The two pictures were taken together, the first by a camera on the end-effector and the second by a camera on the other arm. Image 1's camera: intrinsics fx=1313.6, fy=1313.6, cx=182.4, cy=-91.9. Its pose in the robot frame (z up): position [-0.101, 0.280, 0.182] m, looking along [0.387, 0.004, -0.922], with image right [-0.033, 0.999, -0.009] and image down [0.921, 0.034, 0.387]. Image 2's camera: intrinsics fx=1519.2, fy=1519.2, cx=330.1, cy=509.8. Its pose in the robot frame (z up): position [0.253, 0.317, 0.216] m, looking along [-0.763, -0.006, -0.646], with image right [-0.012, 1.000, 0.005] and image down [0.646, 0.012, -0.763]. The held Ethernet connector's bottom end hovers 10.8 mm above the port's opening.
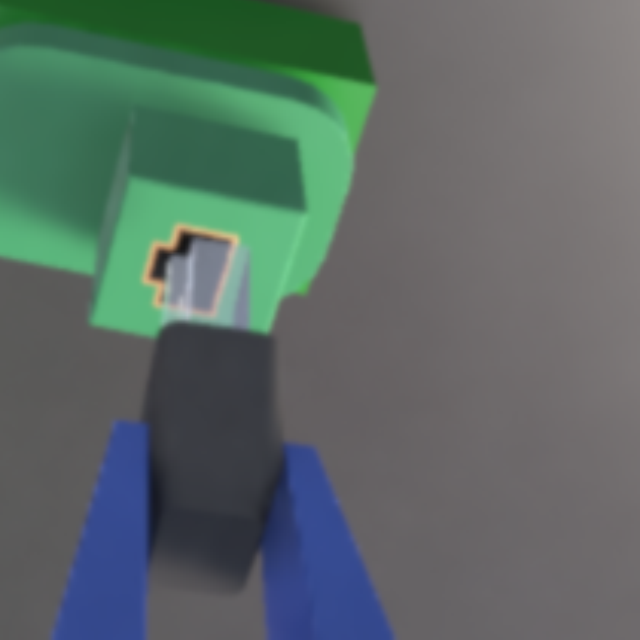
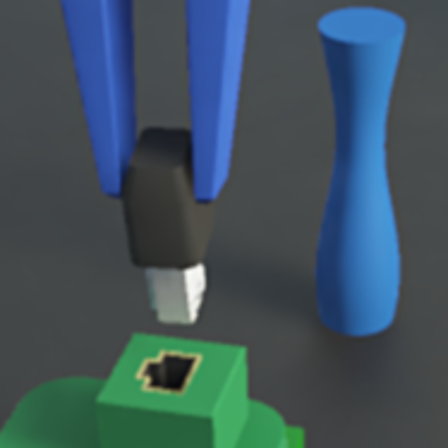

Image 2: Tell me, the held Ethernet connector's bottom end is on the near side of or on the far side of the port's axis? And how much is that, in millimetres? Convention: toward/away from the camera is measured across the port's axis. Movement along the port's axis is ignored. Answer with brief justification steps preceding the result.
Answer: Image 2: tip at (181, 304), port at (172, 372)
Image 1: tip at (213, 276), port at (195, 271)
Let g be the gap along the axis, d the offset away from image 2's camera, and s the offset to the right in image 2
s ≈ 2.9 mm
In image 2 it looks 13.2 mm out along the axis: 0.82 g + 0.57 d = 13.2
In image 1 it looks 0.5 mm out along the axis: 0.62 g - 0.78 d - 0.07 s = 0.5
Solving: g = 10.8 mm, d = 7.7 mm
Final answer: Far side, 7.7 mm
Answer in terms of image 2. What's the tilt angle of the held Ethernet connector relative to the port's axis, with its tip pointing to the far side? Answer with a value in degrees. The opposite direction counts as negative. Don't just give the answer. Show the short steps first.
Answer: If it were straight, the held Ethernet connector would be seen about 58° from end-on
It's seen about 51° from end-on
Its rear end leans 58 - 51 = 7° to the near side, so its tip points to the far side
Final answer: 7
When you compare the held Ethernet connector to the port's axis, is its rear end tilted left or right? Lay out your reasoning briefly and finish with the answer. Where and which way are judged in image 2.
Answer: Tip at (181, 304)
30 mm back along its center line: (165, 175)
If it were straight, that would be at (172, 164)
The difference has a component of 8.3 px left
At about 5.52 px/mm, that's 8.3 / 5.52 = 1.5 mm
Its rear end leans asin(1.5 / 30) = 3° that way, so its tip points right
Final answer: Left
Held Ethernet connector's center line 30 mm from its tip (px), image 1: (205, 498)
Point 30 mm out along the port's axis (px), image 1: (195, 449)
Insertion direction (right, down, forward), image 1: [0.01, -0.39, 0.92]
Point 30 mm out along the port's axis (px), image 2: (161, 238)
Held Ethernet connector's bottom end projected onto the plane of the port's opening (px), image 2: (185, 349)
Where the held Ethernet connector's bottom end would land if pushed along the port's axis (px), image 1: (212, 221)
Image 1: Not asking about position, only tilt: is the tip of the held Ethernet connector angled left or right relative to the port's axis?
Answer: Right
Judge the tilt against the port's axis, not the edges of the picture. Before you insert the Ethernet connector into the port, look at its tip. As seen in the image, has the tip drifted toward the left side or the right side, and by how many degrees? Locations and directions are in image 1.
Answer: The right side, 2 degrees
